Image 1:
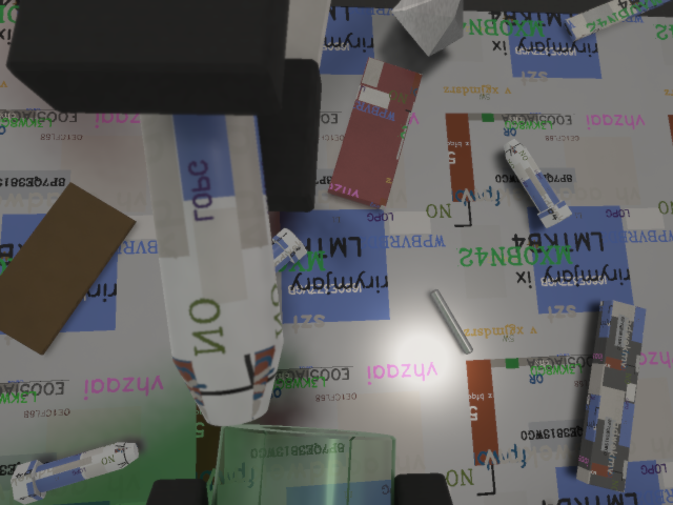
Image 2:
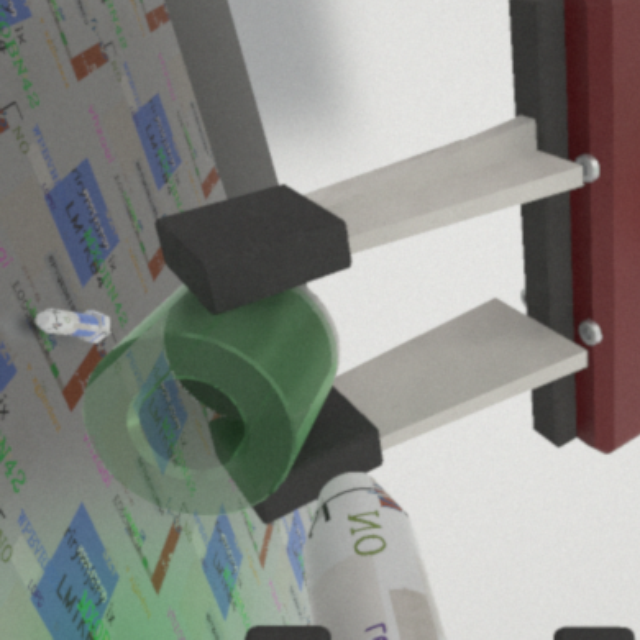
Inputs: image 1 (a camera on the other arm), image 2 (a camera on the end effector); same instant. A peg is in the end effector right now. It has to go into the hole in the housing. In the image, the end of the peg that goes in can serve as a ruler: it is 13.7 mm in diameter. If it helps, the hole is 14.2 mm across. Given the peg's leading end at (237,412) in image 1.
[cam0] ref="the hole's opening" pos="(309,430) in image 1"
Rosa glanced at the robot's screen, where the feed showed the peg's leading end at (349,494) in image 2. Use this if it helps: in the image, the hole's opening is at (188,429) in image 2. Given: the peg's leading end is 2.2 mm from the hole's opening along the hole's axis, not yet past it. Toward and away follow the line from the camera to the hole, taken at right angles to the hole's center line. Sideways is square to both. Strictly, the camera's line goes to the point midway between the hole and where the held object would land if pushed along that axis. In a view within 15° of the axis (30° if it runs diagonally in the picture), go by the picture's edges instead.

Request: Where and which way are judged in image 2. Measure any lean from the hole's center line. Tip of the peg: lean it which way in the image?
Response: Right

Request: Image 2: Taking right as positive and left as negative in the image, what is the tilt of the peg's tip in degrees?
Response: -24°

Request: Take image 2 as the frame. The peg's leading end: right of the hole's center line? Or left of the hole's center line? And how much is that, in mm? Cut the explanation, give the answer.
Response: right, 22.4 mm

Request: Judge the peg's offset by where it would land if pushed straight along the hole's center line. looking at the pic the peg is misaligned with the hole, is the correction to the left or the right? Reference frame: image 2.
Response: to the left

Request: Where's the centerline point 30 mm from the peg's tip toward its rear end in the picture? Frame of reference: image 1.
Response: (207,175)

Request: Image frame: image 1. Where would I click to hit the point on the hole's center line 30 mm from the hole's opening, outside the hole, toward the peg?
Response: (322,255)

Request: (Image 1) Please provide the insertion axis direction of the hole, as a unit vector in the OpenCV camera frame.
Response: [-0.06, 0.95, -0.30]

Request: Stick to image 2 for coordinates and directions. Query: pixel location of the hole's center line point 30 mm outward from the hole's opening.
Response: (56,606)

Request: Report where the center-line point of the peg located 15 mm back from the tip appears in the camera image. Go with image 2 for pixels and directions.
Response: (369,589)

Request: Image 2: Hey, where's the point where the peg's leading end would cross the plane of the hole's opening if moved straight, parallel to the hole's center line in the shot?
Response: (353,483)

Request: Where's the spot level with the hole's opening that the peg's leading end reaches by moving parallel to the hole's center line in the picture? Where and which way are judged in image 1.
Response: (235,431)
